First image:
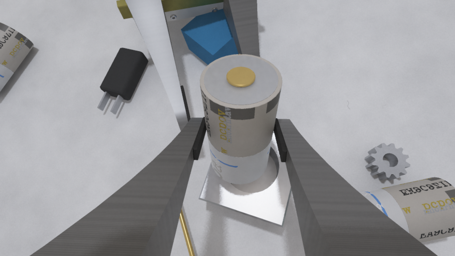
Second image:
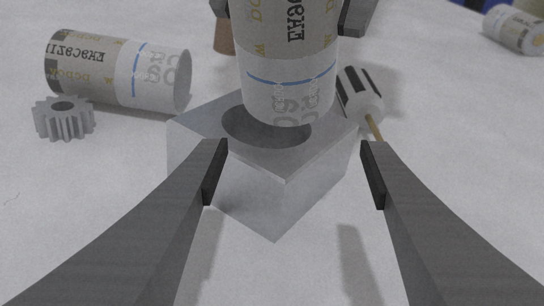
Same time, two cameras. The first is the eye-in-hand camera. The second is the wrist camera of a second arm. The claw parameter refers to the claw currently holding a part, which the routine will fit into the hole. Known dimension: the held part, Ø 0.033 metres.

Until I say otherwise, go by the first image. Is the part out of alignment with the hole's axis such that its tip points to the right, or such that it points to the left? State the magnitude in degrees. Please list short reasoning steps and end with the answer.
Tip at (239, 158)
50 mm back along its center line: (240, 97)
If it were straight, that would be at (230, 131)
The difference has a component of 10.1 px to the right
At about 2.38 px/mm, that's 10.1 / 2.38 = 4.2 mm
Its top leans asin(4.2 / 50) = 5° that way, so its tip points to the left
So: left, 5°
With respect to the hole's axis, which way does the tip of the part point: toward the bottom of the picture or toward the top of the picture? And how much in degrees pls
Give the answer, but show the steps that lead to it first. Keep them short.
Tip at (239, 158)
50 mm back along its center line: (240, 97)
If it were straight, that would be at (230, 131)
The difference has a component of 36.0 px toward the top of the picture
At about 2.2 px/mm, that's 36.0 / 2.2 = 16.4 mm
Its top leans asin(16.4 / 50) = 19° that way, so its tip points toward the bottom of the picture
So: down, 19°
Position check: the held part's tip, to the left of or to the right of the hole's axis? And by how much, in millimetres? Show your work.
Tip at (239, 158), hole at (251, 164)
Gap along the axis ≈ 14.6 mm
Pushed straight in, it lands at (241, 163)
Its miss has a component of 10.3 px to the left
Scale that way ≈ 1.57 px/mm
Offset = 10.3 / 1.57 = 6.6 mm
So: left, 6.6 mm
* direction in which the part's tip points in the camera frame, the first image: [0.03, 0.63, 0.78]
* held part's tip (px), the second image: (288, 94)
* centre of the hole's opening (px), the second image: (266, 123)
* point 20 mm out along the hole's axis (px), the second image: (273, 75)
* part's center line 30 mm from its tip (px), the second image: (285, 20)
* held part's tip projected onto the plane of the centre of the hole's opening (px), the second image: (282, 129)
